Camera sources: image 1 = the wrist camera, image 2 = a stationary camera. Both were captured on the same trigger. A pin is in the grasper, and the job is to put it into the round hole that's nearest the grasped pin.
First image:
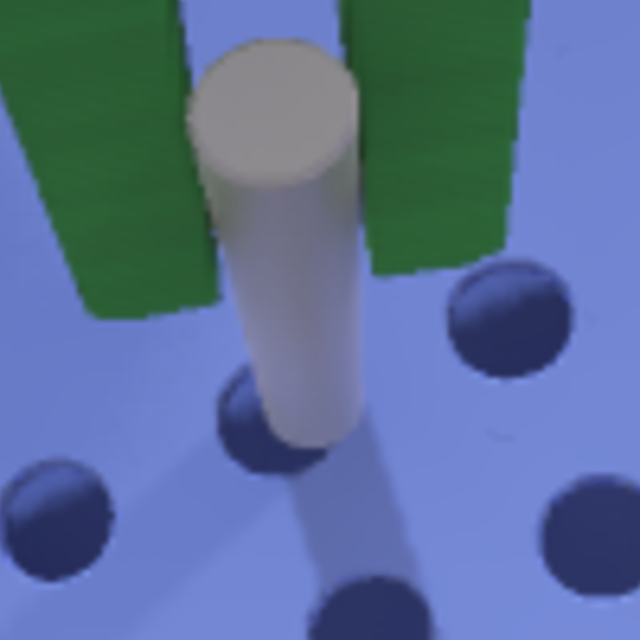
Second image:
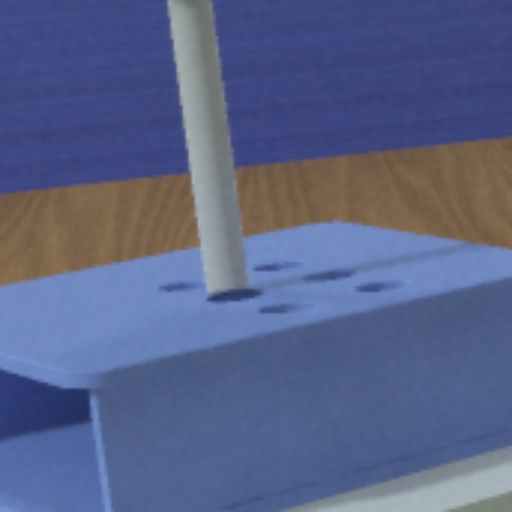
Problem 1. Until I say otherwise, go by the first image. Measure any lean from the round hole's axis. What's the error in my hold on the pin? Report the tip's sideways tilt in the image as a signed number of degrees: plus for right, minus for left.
-7°
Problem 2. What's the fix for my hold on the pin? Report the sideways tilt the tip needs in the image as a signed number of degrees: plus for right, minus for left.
7°
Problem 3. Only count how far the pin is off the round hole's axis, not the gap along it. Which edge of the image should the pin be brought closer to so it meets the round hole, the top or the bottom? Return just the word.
bottom
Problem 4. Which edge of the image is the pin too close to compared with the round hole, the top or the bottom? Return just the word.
top
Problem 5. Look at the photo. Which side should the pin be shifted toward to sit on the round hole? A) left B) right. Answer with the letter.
A
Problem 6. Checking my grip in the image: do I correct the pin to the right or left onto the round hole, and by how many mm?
Left, 3 mm
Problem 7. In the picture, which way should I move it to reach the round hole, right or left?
left
